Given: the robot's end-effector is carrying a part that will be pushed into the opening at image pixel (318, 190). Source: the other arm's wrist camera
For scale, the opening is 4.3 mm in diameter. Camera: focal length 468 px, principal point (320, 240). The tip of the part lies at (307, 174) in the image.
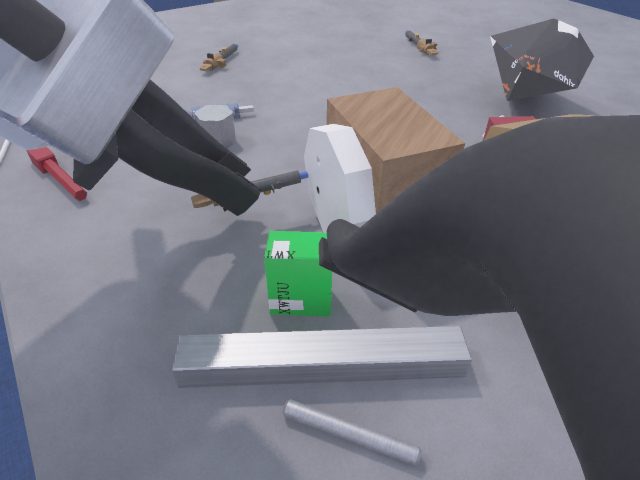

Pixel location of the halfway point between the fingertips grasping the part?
(244, 190)
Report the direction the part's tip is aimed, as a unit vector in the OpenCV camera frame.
[0.93, -0.26, 0.24]
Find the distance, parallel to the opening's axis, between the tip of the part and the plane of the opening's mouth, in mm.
1 mm
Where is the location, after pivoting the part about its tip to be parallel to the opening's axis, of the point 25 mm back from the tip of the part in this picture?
(263, 183)
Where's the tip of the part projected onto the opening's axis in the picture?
(316, 190)
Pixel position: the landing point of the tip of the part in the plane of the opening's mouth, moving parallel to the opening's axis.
(309, 174)
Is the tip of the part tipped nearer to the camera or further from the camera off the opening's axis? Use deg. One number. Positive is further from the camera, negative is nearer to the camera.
-2
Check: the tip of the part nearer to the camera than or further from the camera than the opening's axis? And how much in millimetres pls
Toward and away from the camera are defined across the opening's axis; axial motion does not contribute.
Further, 10 mm
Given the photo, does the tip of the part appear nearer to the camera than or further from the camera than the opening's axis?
Further
